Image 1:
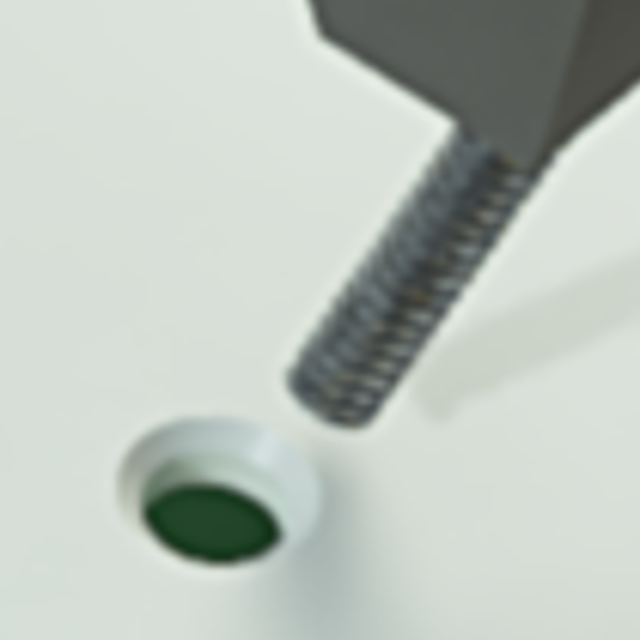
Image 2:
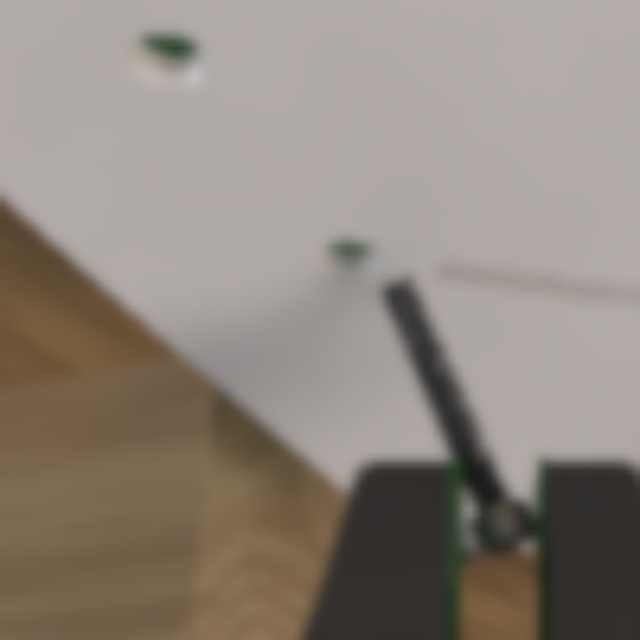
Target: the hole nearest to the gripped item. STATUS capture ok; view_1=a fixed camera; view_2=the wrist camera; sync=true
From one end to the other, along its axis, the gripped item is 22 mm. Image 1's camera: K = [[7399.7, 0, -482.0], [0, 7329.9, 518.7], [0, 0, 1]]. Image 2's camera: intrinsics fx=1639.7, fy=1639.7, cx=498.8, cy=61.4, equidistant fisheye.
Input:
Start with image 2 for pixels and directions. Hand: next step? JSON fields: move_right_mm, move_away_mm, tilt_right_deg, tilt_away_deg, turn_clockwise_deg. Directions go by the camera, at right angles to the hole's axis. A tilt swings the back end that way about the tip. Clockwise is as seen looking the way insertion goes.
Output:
{"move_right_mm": -3.6, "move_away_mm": -0.4, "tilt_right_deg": -24, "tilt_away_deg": -8, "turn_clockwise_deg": 0}

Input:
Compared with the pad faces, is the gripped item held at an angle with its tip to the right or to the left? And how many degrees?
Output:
left, 23 degrees
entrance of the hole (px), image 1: [217, 492]
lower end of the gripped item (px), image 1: [327, 399]
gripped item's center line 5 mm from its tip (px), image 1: [416, 270]
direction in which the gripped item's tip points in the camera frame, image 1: [-0.42, 0.70, 0.58]
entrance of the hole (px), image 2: [349, 261]
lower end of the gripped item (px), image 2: [396, 284]
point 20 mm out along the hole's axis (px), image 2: [336, 502]
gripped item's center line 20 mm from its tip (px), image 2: [501, 522]
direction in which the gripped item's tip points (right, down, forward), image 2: [-0.40, -0.81, 0.43]
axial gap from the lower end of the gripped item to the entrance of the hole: 1.6 mm
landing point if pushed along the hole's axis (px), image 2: [396, 266]
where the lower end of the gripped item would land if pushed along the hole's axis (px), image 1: [320, 437]

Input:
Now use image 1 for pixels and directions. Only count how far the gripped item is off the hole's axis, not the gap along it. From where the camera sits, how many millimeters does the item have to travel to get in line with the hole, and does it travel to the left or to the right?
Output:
2.5 mm, to the left

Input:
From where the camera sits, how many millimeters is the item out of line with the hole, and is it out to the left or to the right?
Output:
2.5 mm, to the right
